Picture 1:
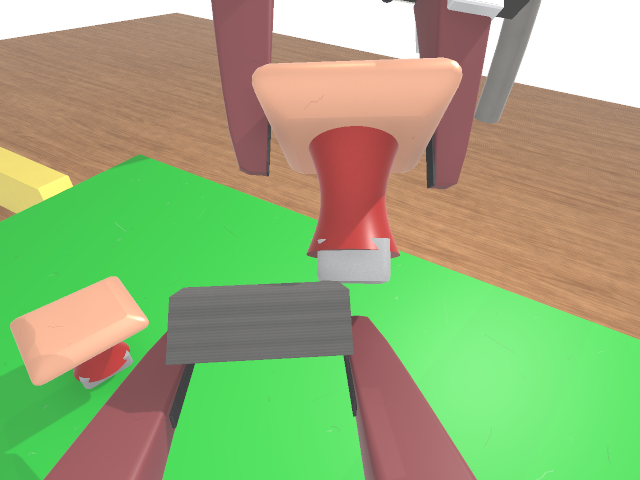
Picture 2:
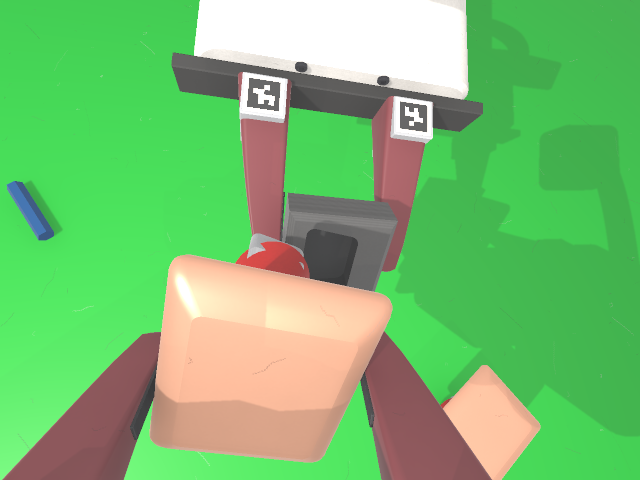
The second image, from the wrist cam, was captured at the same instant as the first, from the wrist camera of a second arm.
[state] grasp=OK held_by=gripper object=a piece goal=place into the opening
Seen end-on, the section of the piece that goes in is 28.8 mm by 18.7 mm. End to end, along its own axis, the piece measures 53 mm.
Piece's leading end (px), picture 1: (352, 282)
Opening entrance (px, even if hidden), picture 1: (280, 291)
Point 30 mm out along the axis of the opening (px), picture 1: (277, 187)
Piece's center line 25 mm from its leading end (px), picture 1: (352, 196)
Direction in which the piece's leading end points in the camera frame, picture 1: [-0.02, 0.99, -0.14]
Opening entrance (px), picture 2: (327, 263)
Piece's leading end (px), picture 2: (270, 270)
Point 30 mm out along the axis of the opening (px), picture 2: (340, 325)
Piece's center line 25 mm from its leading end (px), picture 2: (266, 317)
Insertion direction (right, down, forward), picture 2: [-0.11, -0.56, 0.82]
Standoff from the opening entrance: 1.9 mm
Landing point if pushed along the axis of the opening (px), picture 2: (270, 267)
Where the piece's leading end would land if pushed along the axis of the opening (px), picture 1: (353, 289)
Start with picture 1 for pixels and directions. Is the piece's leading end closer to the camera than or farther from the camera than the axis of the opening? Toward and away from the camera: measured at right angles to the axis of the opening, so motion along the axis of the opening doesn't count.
Farther
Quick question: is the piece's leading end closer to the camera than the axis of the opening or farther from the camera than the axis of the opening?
Farther
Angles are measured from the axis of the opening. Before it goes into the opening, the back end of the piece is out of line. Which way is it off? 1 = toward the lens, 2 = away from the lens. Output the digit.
1
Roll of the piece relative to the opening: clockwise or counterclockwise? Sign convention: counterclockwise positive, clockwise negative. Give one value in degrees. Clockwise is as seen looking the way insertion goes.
-7
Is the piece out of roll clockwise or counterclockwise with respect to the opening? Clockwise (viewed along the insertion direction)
Clockwise
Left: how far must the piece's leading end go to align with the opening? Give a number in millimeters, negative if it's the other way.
20.2
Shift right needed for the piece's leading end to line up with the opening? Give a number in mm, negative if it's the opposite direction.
-20.2
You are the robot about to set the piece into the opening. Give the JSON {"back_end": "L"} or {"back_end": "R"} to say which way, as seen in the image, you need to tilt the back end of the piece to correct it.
{"back_end": "L"}
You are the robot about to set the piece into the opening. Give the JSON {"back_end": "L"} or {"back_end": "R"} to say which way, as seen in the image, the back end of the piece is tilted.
{"back_end": "R"}
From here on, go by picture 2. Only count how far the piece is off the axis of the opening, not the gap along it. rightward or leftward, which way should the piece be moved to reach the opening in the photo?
rightward
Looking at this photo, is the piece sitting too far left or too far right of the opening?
It's sitting too far left.
